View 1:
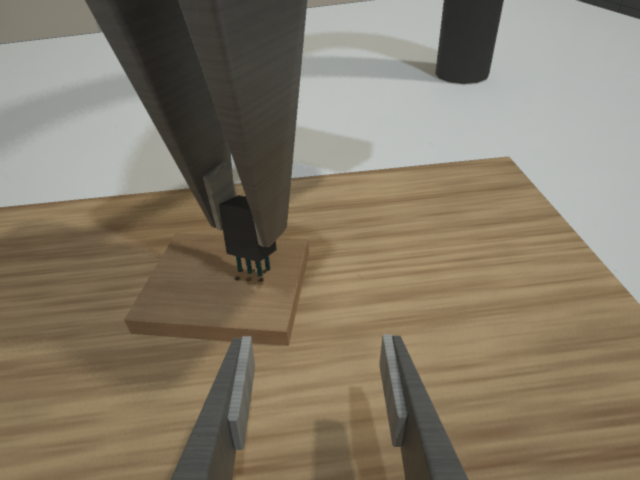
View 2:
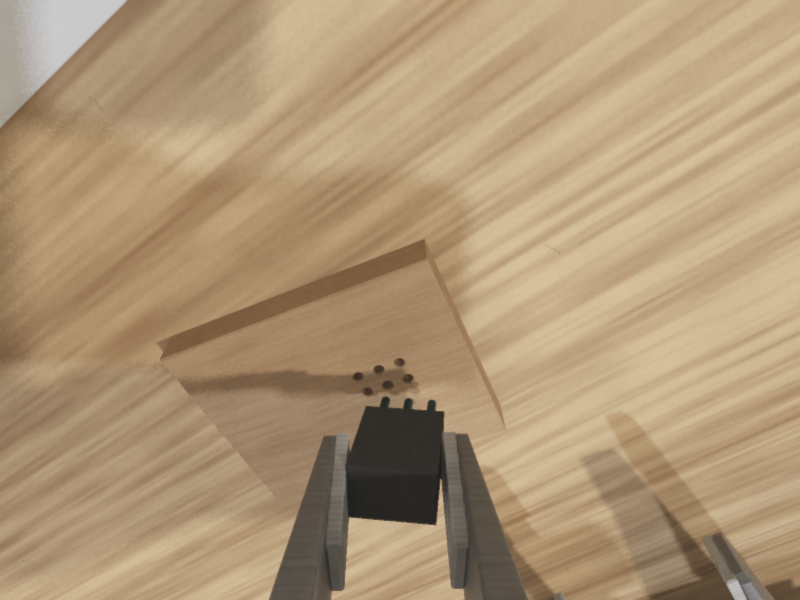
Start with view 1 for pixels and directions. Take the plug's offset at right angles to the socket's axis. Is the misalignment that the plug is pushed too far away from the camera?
No
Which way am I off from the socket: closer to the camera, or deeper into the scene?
Closer to the camera.
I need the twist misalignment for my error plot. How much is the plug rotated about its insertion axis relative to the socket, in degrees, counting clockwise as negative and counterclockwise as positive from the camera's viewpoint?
-23°
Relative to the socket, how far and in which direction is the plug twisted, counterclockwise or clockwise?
It's twisted 23° clockwise.
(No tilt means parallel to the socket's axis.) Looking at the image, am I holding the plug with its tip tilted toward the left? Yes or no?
Yes
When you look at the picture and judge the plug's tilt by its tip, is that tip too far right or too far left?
The tip is too far left.
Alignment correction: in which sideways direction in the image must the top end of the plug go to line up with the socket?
Left
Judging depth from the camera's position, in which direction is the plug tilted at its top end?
Away from the camera's position
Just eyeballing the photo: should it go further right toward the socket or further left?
It should go further left.
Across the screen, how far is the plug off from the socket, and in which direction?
1.8 mm to the right
